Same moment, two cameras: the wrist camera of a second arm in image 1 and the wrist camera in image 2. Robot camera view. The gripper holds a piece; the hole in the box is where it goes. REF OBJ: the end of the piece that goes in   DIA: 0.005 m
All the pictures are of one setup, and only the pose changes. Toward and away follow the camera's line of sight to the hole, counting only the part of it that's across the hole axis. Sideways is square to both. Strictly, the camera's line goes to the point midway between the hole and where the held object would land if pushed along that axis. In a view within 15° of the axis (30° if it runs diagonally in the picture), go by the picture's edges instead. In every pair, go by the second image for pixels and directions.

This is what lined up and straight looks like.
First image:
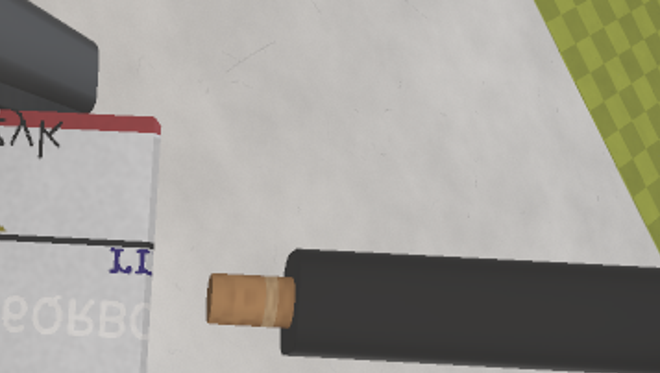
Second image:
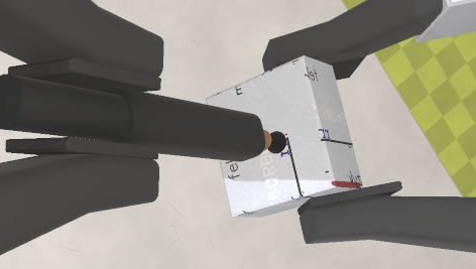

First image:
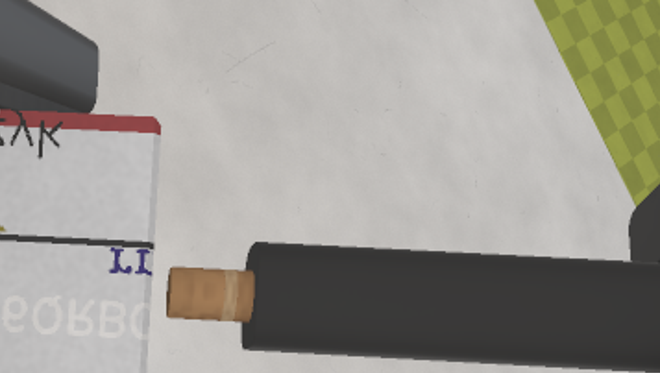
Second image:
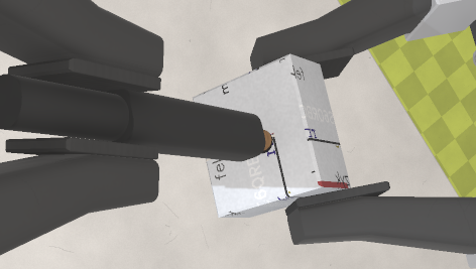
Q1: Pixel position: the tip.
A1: [262, 140]
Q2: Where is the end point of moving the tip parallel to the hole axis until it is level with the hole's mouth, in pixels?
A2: [267, 141]
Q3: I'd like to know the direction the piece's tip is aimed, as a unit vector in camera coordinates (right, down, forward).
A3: [0.67, 0.01, 0.74]
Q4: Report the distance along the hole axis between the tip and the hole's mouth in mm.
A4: 2.3 mm

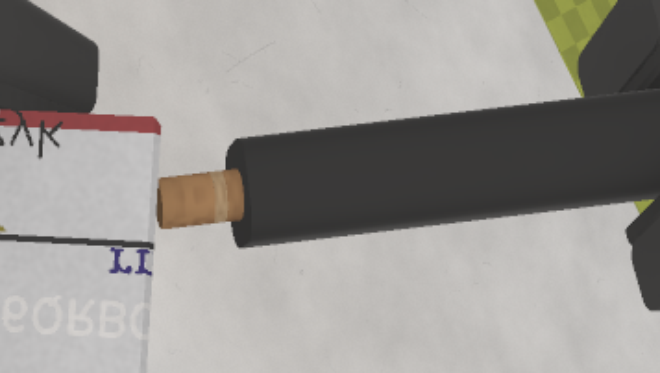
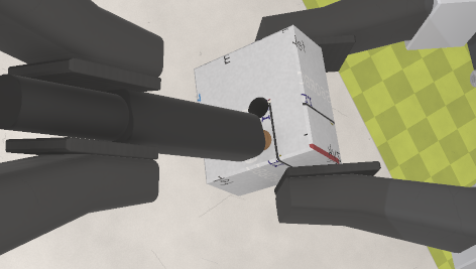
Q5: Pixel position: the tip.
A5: [262, 140]
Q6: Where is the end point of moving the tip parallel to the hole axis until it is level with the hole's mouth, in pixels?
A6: [264, 141]
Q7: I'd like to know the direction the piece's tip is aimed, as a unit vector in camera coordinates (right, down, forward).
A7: [0.67, 0.01, 0.74]
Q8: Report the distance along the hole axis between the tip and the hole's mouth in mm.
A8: 0.9 mm

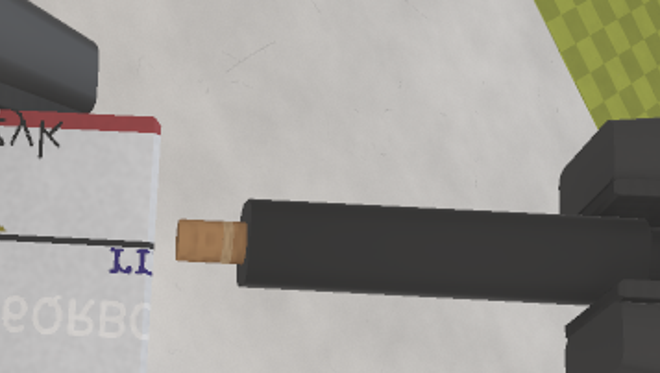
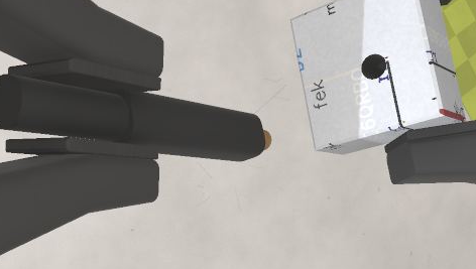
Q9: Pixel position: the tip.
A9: [262, 140]
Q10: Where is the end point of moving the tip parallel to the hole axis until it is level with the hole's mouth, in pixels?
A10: [273, 142]
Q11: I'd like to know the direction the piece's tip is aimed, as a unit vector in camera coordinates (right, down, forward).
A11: [0.67, 0.01, 0.74]
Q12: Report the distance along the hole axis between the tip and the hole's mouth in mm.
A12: 5.2 mm

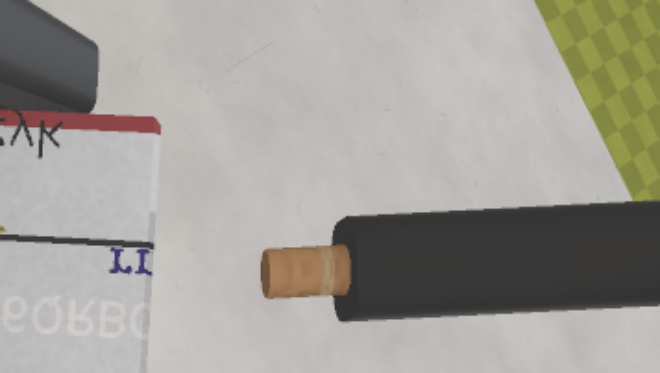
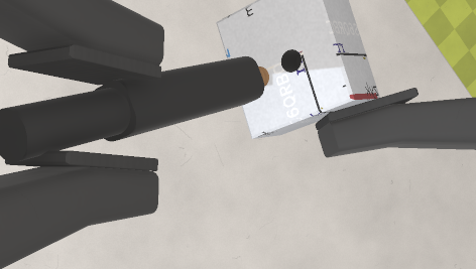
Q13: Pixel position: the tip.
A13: [260, 77]
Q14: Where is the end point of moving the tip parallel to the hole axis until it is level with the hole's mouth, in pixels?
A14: [285, 76]
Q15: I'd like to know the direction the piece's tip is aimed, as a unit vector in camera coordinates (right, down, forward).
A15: [0.65, -0.25, 0.72]
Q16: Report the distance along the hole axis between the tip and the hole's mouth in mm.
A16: 12.2 mm
